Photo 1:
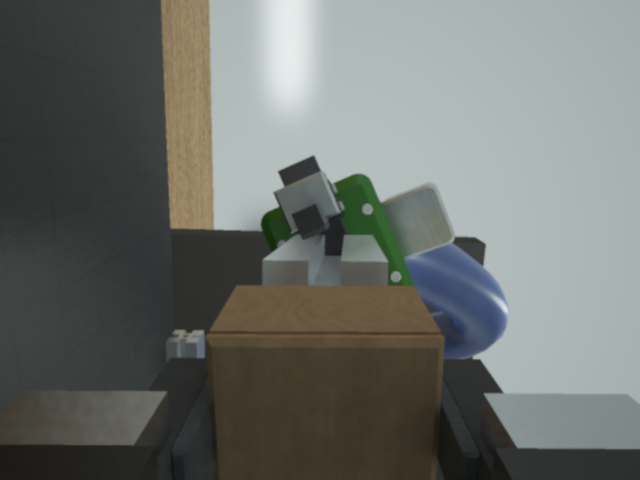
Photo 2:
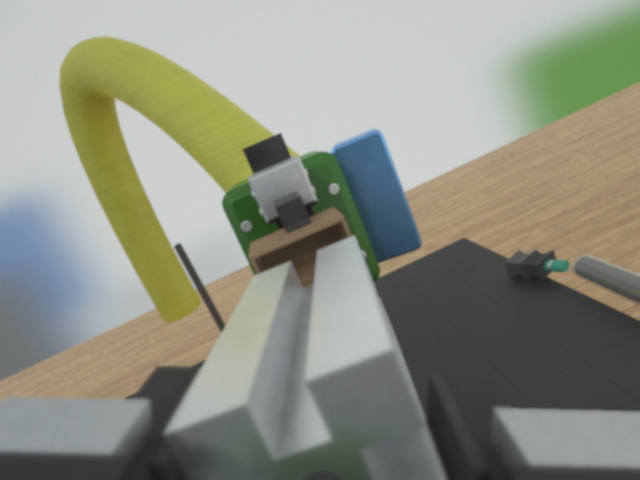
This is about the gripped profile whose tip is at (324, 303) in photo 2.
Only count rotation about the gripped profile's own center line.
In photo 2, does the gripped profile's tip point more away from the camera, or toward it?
Away
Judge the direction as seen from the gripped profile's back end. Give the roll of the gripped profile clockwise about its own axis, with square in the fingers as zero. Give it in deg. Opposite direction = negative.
-24
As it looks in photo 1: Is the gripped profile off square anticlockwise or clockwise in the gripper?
Clockwise
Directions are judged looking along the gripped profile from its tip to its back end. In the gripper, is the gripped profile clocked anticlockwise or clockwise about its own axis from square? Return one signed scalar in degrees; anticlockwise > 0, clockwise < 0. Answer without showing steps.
-24
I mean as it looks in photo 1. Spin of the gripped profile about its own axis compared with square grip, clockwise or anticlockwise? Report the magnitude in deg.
Clockwise, 24°
